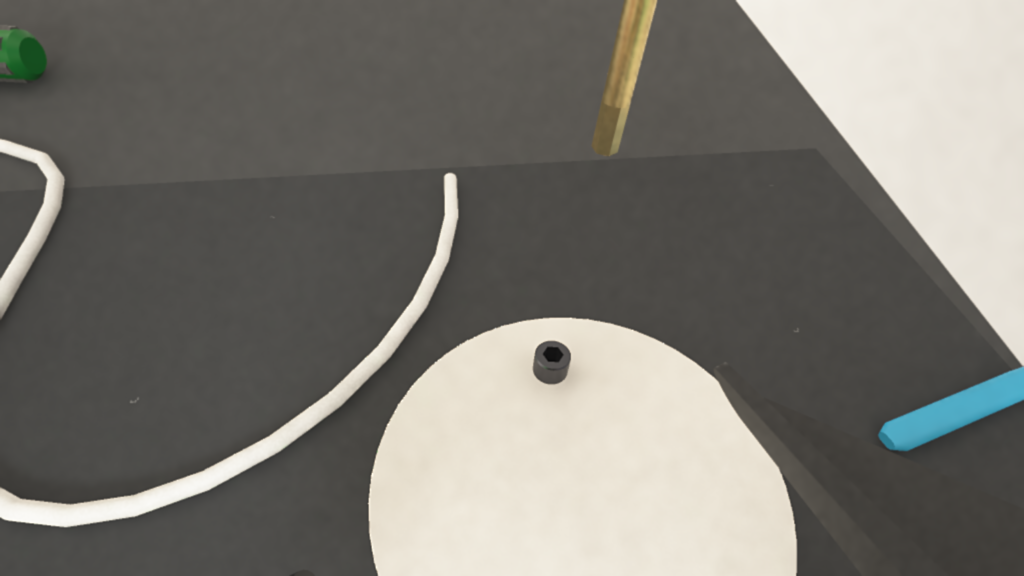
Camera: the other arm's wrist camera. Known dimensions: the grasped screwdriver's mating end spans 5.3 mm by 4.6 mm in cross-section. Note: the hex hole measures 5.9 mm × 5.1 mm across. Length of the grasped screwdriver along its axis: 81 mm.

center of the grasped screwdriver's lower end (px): x=604, y=150
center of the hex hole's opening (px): x=553, y=354
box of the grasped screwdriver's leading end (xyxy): [591, 144, 616, 156]
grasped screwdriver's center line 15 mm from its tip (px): x=622, y=74
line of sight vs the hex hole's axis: 36°
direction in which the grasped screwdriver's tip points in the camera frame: [-0.11, 0.74, 0.66]
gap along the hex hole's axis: 62 mm
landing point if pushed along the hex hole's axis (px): x=564, y=339
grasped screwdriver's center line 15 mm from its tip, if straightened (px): x=619, y=78

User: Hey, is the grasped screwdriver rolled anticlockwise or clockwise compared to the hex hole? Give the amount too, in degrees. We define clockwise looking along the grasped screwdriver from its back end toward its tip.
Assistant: 17° clockwise

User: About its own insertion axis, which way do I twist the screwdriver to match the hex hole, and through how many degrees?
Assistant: Counterclockwise, through 17 degrees.

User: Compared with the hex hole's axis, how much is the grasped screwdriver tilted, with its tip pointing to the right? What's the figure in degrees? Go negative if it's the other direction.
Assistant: -2

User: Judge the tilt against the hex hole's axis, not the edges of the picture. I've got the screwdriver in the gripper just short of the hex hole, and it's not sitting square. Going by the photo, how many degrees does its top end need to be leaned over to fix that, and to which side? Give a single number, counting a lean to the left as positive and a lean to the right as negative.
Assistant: 2°

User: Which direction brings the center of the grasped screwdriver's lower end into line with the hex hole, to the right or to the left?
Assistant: left

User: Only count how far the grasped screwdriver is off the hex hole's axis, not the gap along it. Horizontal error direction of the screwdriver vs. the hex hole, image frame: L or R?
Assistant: R

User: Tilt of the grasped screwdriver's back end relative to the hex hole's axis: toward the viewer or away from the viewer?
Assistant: away

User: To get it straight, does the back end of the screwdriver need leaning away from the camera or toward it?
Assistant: Toward the camera

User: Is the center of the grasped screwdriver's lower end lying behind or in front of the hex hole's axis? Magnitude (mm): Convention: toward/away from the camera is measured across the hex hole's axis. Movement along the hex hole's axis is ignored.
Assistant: 6 mm behind
